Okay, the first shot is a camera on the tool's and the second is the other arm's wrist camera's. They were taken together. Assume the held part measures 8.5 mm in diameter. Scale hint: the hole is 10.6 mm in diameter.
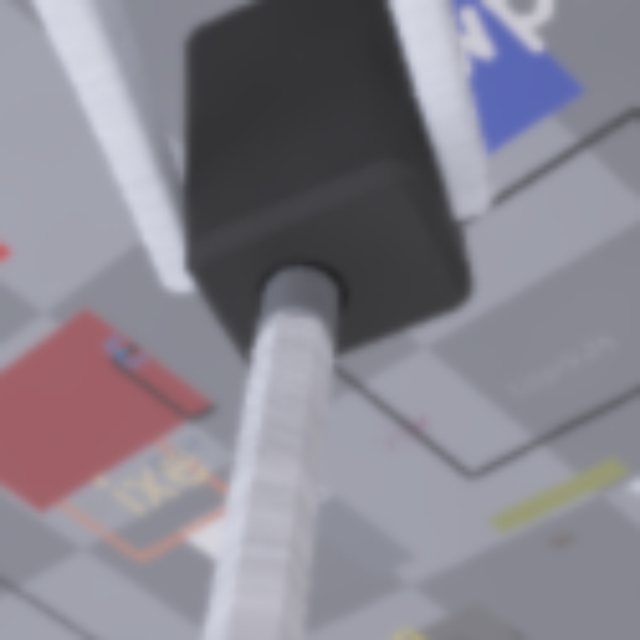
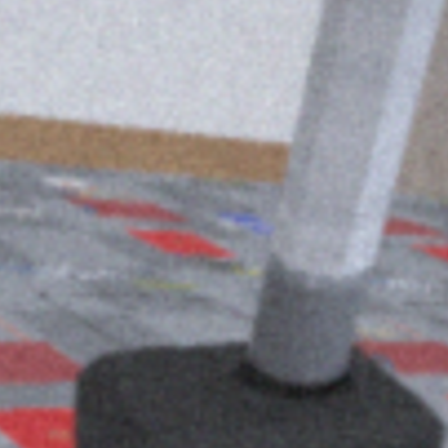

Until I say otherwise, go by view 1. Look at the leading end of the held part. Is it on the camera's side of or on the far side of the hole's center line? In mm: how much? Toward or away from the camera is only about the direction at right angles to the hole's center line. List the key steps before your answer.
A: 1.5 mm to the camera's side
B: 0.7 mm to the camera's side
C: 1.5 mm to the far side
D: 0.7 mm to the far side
View 1: leading end at (302, 296), hole at (301, 298)
View 2: leading end at (293, 366), hole at (292, 376)
Let g be the gap along the axis, d the offset away from view 1's camera, and s the offset to the right in view 1
s ≈ 0.0 mm
In view 1 it looks -0.2 mm out along the axis: 0.62 g + 0.78 d = -0.2
In view 2 it looks 0.9 mm out along the axis: 0.93 g + 0.36 d - 0.02 s = 0.9
Solving: g = 1.5 mm, d = -1.5 mm
Answer: A
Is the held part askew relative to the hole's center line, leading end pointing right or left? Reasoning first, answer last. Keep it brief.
Leading end at (302, 296)
50 mm back along its center line: (262, 574)
If it were straight, that would be at (327, 631)
The difference has a component of 59.6 px left
At about 10.95 px/mm, that's 59.6 / 10.95 = 5.4 mm
Its back end leans asin(5.4 / 50) = 6° that way, so its leading end points right
Answer: Right
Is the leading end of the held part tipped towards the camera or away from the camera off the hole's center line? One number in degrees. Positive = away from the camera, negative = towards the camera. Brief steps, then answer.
If it were straight, the held part would be seen about 38° from end-on
It's seen about 30° from end-on
Its back end leans 38 - 30 = 8° towards the camera, so its leading end points away from the camera
Answer: +8
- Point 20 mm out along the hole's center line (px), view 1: (310, 415)
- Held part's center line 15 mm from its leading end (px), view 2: (332, 207)
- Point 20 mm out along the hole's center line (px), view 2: (316, 149)
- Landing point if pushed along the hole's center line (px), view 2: (292, 382)
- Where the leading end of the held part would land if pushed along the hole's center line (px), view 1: (301, 287)
